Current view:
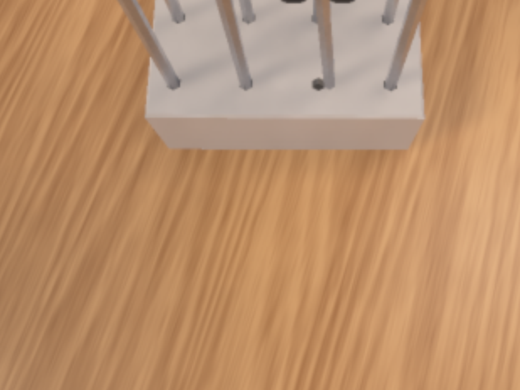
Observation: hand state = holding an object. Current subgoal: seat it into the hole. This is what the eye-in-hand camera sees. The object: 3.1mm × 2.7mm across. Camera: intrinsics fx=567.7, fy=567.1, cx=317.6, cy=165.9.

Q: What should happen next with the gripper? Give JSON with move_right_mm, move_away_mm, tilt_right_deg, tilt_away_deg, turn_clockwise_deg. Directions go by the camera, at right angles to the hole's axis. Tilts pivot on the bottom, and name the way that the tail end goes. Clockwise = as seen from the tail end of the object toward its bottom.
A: {"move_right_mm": -2.8, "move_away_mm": 0.0, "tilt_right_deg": 4, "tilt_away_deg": -2, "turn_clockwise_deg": 0}

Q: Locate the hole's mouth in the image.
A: (318, 84)

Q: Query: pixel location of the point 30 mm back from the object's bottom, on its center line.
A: (324, 16)

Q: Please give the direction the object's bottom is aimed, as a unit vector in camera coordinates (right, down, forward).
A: [0.06, 0.31, 0.95]

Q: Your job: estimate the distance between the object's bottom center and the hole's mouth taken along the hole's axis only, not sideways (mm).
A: 0.3 mm

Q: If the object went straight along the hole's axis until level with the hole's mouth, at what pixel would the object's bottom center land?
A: (329, 84)
